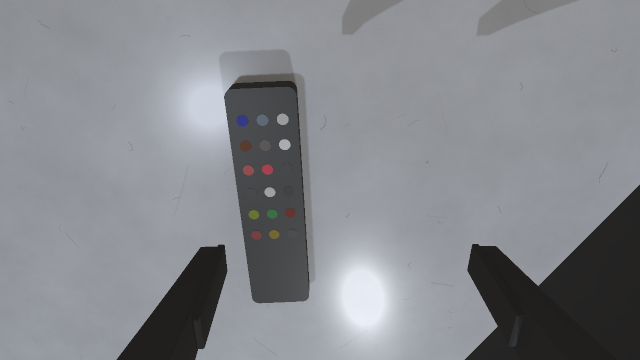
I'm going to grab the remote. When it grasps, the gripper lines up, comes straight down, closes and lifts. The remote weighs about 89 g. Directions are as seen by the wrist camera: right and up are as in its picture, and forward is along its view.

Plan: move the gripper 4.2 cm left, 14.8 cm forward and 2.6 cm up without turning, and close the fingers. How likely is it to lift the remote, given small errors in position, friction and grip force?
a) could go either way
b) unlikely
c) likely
a
